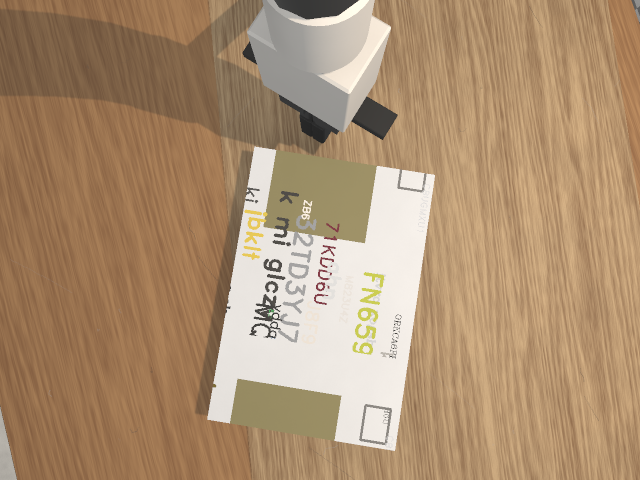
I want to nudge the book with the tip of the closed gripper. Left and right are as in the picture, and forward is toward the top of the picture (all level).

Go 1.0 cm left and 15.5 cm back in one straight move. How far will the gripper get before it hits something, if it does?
About 1.3 cm
